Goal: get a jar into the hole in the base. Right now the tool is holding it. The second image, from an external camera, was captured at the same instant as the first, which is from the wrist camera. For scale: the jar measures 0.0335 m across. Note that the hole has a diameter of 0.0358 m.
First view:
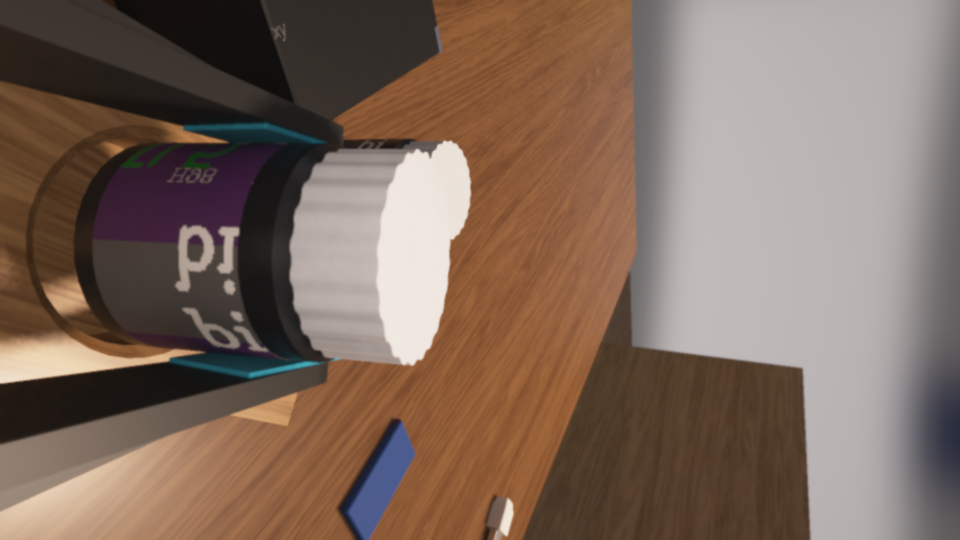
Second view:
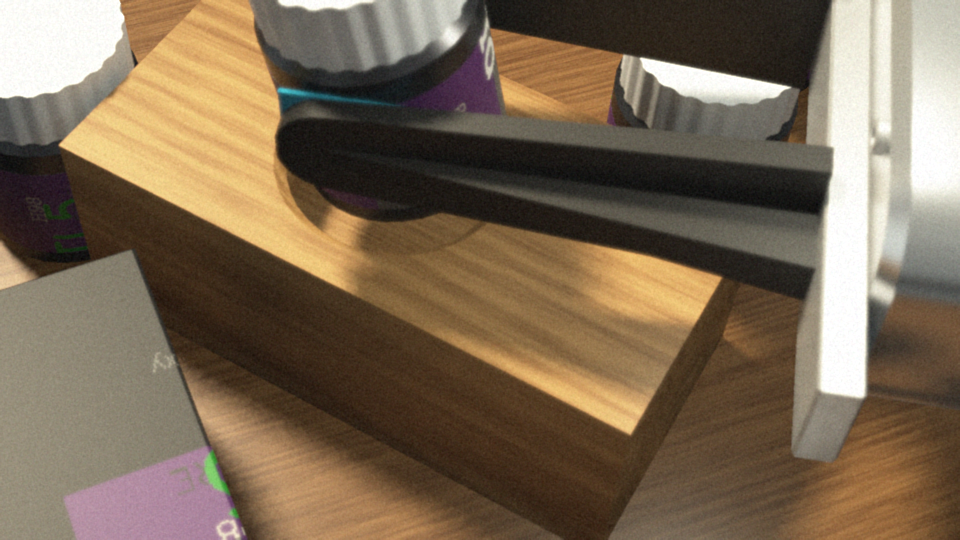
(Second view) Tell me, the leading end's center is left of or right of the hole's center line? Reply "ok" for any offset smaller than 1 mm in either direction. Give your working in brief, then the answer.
Leading end at [408, 147], hole at [394, 158]
Gap along the axis ≈ 3.0 mm
Pushed straight in, it lands at [408, 159]
Its miss has a component of 13.6 px right
Scale that way ≈ 6.09 px/mm
Offset = 13.6 / 6.09 = 2.2 mm
Answer: right

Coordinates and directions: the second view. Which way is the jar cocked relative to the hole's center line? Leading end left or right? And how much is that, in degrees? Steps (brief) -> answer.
Leading end at [408, 147]
30 mm back along its center line: [370, 15]
If it were straight, that would be at [410, 15]
The difference has a component of 39.8 px left
At about 6.84 px/mm, that's 39.8 / 6.84 = 5.8 mm
Its rear end leans asin(5.8 / 30) = 11° that way, so its leading end points right
Answer: right, 11 deg

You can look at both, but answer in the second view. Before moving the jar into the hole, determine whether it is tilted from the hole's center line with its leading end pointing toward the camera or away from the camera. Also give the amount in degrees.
toward, 1 deg

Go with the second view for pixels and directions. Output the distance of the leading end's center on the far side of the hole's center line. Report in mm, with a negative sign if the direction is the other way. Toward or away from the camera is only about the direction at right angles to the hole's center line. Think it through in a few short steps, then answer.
The second view: leading end at [408, 147], hole at [394, 158]
The first view: leading end at [153, 244], hole at [153, 243]
Let g be the gap along the axis, d the offset away from the second view's camera, and s the offset to the right in the second view
s ≈ 2.2 mm
In the second view it looks 1.7 mm out along the axis: 0.64 g + 0.77 d - 0.01 s = 1.7
In the first view it looks 0.2 mm across the axis (down is positive): 0.98 d + 0.22 s = 0.2
Solving: g = 3.0 mm, d = -0.3 mm
Answer: -0.3
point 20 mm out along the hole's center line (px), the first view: [239, 250]
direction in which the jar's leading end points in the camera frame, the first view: [-0.97, -0.05, 0.23]
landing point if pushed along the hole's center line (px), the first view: [141, 243]
